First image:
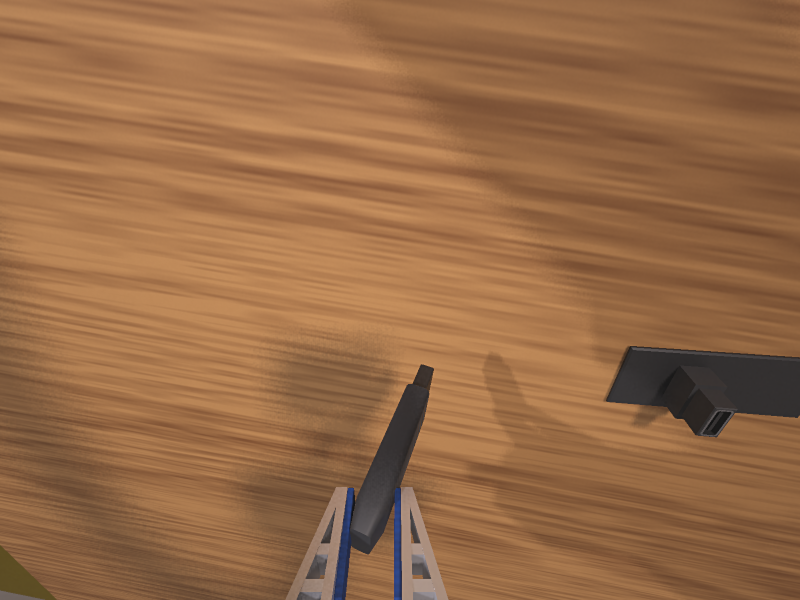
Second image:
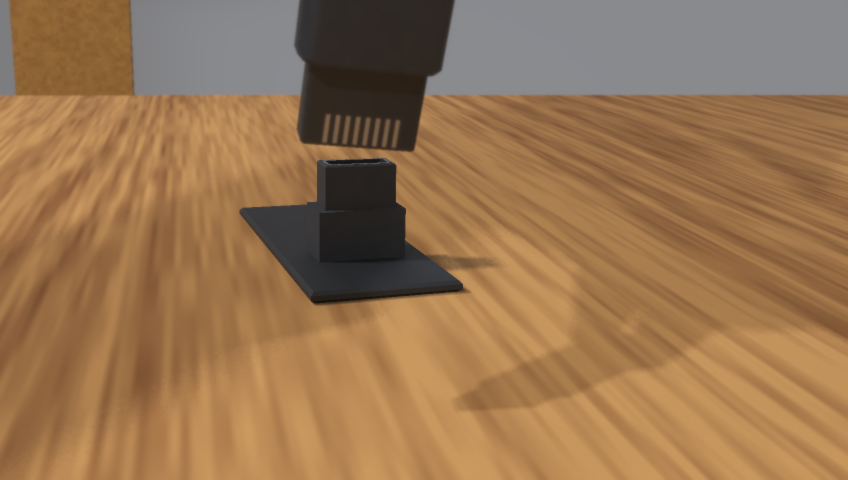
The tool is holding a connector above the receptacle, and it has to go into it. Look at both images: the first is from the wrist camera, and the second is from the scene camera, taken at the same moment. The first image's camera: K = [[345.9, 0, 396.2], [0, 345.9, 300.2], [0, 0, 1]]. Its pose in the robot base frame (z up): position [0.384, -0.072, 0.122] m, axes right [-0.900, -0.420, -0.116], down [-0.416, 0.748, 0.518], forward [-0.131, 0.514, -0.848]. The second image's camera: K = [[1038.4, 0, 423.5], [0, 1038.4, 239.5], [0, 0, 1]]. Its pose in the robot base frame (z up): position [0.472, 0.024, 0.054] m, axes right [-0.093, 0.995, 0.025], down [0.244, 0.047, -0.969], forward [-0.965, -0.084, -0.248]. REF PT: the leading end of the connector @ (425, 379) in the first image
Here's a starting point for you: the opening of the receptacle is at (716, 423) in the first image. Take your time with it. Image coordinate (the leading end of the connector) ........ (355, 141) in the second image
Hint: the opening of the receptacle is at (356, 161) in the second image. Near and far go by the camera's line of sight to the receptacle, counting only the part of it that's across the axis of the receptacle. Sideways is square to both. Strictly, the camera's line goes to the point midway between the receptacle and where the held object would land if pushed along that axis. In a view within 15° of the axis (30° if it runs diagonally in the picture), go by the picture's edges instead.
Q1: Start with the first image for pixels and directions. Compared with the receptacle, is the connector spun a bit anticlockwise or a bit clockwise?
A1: clockwise
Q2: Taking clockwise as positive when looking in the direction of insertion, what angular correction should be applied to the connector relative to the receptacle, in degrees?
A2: -6°
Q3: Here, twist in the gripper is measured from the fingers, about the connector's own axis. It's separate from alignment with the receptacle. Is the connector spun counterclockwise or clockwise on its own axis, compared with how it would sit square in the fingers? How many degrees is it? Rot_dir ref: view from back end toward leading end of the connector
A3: 5° clockwise
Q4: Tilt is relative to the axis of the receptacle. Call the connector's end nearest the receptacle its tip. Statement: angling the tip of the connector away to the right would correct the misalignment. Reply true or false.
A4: false
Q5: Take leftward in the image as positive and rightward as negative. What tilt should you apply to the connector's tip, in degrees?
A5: 14°
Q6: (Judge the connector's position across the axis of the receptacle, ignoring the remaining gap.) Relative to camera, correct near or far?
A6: Far
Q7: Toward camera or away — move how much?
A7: 94.3 mm away from the camera.
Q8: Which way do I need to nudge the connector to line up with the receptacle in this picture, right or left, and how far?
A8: Right, 87.5 mm
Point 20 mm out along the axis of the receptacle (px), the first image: (752, 467)
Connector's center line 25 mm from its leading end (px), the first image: (399, 442)
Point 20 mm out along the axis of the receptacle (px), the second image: (357, 80)
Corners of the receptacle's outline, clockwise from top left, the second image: (324, 160), (381, 158), (388, 162), (330, 164)
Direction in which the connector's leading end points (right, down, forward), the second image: [-0.17, 0.88, 0.43]
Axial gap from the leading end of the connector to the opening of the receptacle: 25.4 mm
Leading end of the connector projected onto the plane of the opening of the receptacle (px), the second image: (353, 340)
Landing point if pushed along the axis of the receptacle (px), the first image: (427, 334)
